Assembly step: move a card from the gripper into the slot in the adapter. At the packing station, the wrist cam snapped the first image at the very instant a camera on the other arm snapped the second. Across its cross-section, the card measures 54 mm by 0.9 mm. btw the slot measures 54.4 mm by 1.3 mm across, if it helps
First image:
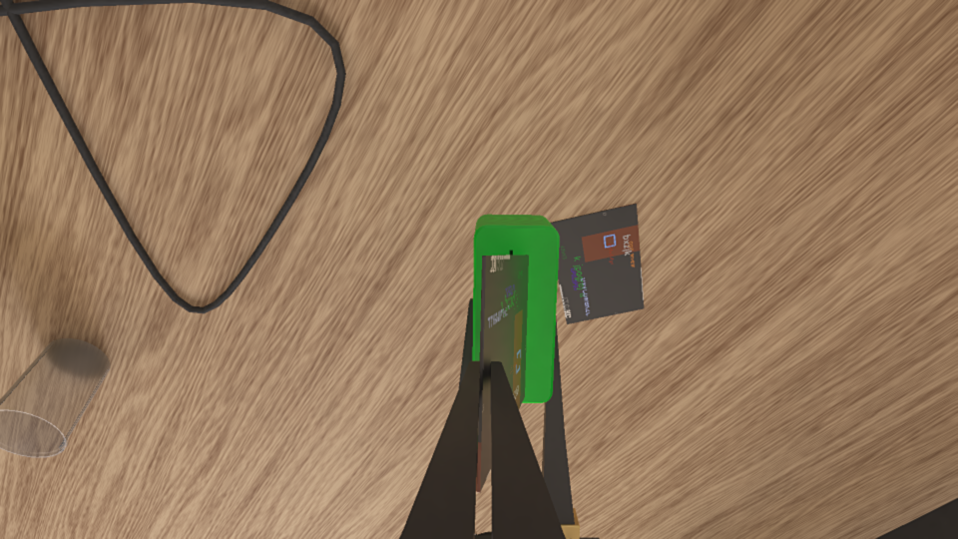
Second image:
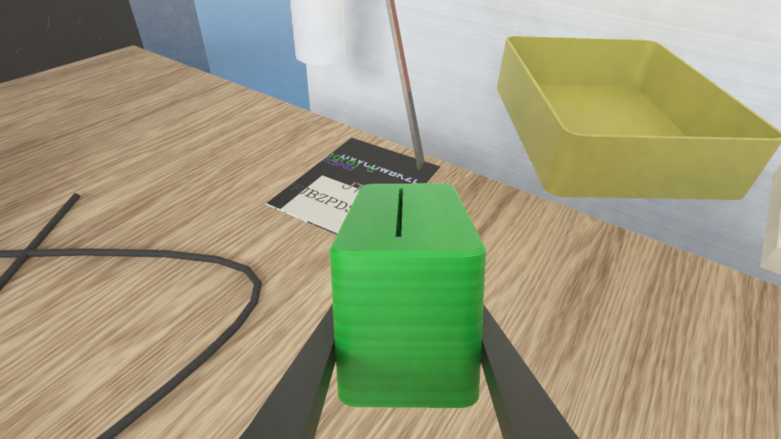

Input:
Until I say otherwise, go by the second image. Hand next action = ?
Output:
Tilt the card's tail end 11° to the right and 10° nearer to the camera, pivoting on its tip. Move the card 6 mm to the left. Then guide it straight in.
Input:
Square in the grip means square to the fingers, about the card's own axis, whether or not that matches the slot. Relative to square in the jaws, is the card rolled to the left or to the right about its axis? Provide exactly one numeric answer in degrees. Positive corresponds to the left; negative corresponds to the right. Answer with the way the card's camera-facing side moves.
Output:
1
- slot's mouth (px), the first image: (509, 317)
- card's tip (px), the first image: (525, 326)
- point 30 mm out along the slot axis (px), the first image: (512, 343)
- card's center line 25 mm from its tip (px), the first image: (516, 335)
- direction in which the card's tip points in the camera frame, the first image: [0.20, -0.05, 0.98]
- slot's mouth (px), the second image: (400, 207)
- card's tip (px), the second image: (420, 166)
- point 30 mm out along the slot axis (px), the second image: (399, 96)
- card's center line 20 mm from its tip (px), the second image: (406, 93)
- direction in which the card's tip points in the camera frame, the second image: [0.19, 0.98, 0.10]
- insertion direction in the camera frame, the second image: [0.02, 0.96, 0.28]
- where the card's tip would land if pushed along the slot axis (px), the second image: (420, 207)
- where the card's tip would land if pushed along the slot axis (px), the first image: (523, 317)
